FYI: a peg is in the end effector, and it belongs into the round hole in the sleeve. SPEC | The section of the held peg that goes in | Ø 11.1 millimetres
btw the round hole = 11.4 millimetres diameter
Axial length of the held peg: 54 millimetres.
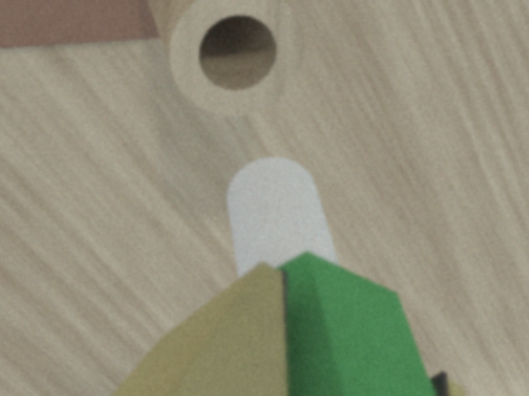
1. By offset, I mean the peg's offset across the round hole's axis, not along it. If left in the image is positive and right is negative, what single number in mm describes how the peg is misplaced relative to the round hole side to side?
+3.2 mm

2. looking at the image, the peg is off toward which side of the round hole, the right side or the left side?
the left side

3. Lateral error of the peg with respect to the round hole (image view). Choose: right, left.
Left

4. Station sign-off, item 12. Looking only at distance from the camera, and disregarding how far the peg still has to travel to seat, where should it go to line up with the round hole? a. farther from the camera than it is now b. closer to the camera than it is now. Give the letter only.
b

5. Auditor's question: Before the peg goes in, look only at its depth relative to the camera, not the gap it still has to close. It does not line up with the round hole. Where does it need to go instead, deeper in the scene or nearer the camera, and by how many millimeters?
Nearer the camera, 1.8 mm

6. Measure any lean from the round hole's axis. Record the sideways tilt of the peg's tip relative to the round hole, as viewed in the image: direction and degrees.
Right, 4°

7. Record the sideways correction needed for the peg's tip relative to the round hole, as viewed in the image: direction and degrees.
Left, 4°

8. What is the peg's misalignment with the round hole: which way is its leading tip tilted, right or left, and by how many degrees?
Right, 4 degrees

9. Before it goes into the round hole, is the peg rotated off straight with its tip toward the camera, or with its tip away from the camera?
It's rotated with its tip away from the camera.

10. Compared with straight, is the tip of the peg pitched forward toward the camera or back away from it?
The tip is pitched back away from the camera.

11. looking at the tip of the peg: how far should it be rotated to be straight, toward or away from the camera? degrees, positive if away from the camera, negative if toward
-8°
